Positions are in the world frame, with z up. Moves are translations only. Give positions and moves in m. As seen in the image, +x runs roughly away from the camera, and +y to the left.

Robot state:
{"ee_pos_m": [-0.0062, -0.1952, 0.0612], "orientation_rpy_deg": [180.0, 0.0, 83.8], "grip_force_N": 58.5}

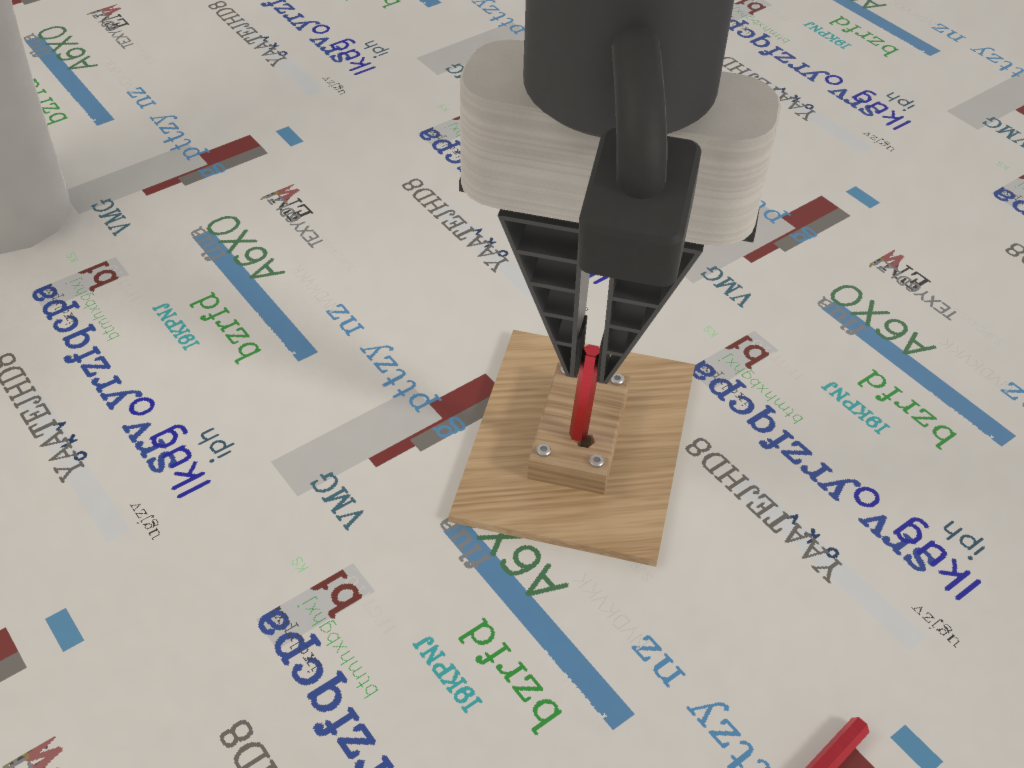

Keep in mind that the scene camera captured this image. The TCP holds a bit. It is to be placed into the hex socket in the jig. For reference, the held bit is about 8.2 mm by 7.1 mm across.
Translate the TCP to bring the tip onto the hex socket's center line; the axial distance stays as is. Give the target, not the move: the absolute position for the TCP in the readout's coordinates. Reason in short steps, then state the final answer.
Now at [-0.0062, -0.1952, 0.0612]
Move by [-0.0016, -0.0032, 0.0000]
x: -0.0062 - 0.0016 = -0.0078
y: -0.1952 - 0.0032 = -0.1984
z: 0.0612 + 0.0000 = 0.0612
Answer: [-0.0078, -0.1984, 0.0612]
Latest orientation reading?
[180.0, 0.0, 83.8]
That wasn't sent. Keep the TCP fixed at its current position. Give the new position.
[-0.0062, -0.1952, 0.0612]
